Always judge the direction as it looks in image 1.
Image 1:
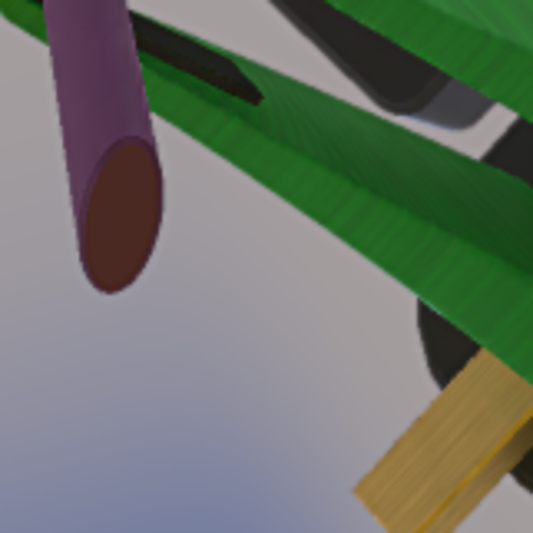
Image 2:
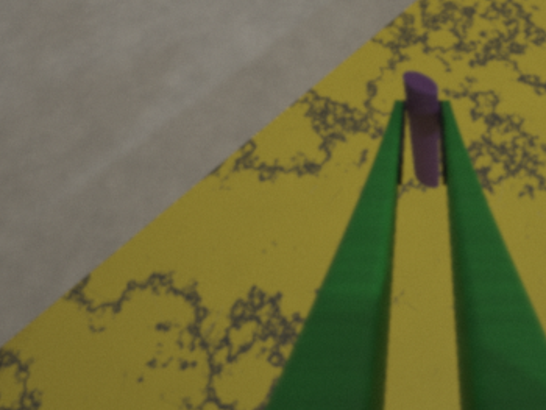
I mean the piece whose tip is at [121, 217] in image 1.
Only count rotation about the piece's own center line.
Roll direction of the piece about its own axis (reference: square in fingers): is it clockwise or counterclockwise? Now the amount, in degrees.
counterclockwise, 31 degrees
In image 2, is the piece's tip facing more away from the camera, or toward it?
away
